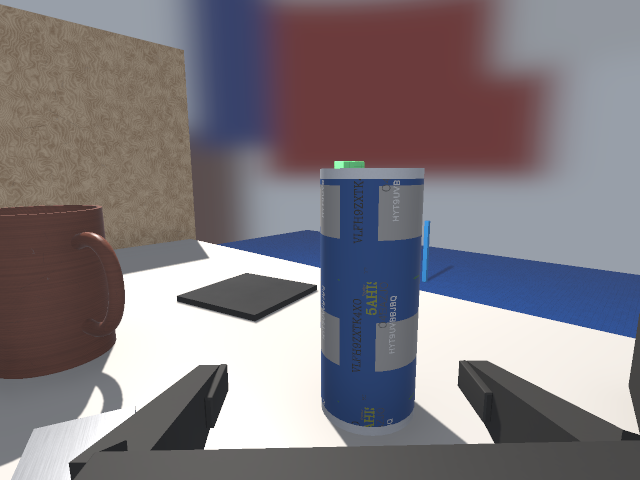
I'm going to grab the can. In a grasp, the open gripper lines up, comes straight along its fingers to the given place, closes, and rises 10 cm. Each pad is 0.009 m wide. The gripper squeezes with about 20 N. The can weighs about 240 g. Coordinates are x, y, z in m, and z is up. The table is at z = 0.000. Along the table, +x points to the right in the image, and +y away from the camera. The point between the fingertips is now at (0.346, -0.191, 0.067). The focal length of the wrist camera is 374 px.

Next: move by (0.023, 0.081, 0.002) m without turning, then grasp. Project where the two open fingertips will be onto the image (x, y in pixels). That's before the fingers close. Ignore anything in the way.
(308, 291) and (446, 290)

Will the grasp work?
Yes.

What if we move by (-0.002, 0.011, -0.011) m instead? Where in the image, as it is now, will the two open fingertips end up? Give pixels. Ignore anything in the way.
(232, 388) and (440, 385)

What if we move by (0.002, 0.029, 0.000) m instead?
(249, 337) and (435, 335)

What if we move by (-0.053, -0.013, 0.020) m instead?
(27, 337) and (294, 333)

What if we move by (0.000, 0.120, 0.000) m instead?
(273, 276) and (390, 274)

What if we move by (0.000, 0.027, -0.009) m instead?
(245, 361) and (432, 358)

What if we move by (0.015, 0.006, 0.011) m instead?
(276, 336) and (498, 333)

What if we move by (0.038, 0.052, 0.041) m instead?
(339, 228) and (507, 226)
